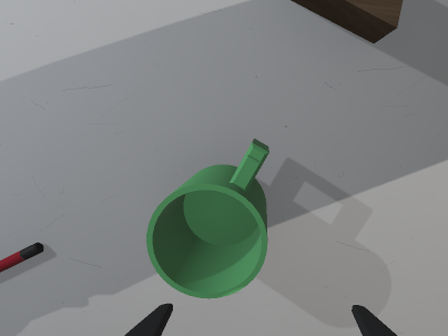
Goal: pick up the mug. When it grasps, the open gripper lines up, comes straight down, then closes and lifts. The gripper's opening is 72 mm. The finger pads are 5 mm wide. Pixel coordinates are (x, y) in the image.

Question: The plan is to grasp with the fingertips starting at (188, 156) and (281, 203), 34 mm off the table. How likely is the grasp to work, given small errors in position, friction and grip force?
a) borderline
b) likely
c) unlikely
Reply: b
